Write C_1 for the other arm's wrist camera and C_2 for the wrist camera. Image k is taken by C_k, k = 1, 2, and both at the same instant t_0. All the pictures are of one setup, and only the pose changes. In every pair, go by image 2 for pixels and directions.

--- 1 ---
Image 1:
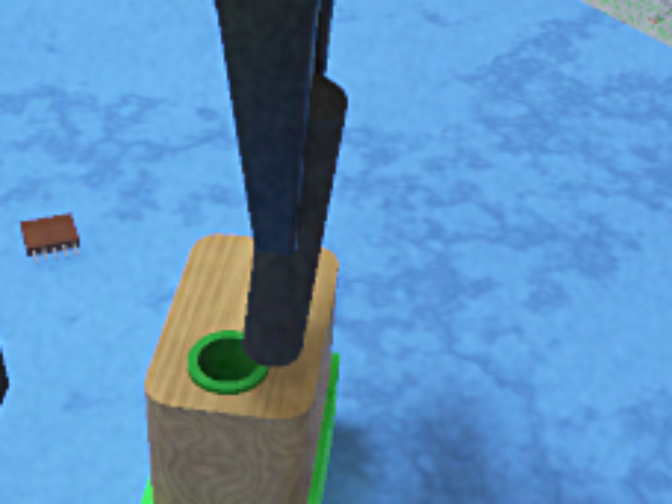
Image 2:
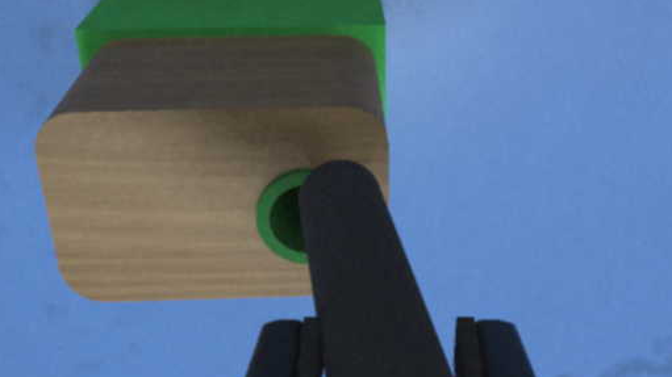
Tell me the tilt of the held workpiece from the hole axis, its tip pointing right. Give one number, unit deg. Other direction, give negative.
-5

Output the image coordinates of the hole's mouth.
(308, 219)

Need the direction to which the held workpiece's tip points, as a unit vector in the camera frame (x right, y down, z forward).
[-0.14, -0.39, 0.91]

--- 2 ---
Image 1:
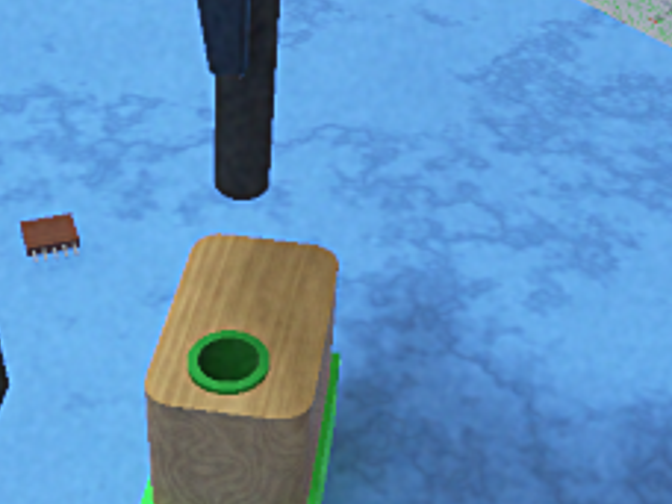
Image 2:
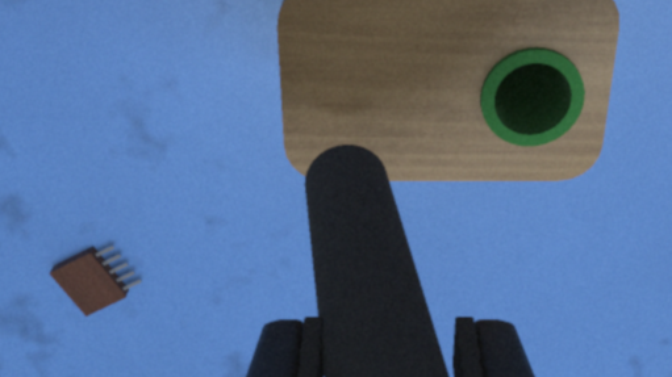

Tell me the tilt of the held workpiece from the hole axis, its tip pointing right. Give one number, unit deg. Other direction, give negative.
-7

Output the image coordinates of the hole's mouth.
(532, 99)

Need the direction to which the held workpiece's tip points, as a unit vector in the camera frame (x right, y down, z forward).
[-0.11, -0.45, 0.88]

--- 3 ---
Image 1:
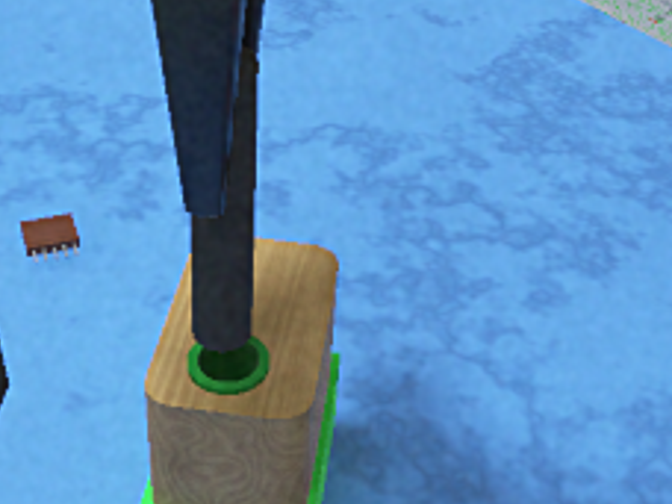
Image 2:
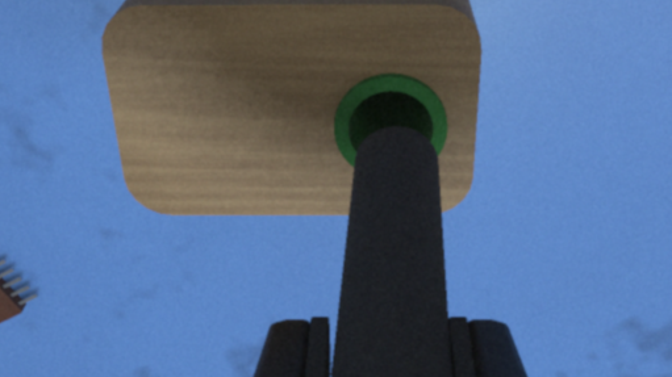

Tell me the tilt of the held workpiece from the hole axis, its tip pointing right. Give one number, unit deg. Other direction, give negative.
2

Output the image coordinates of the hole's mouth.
(390, 130)

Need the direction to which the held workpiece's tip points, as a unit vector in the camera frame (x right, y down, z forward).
[0.03, -0.52, 0.85]
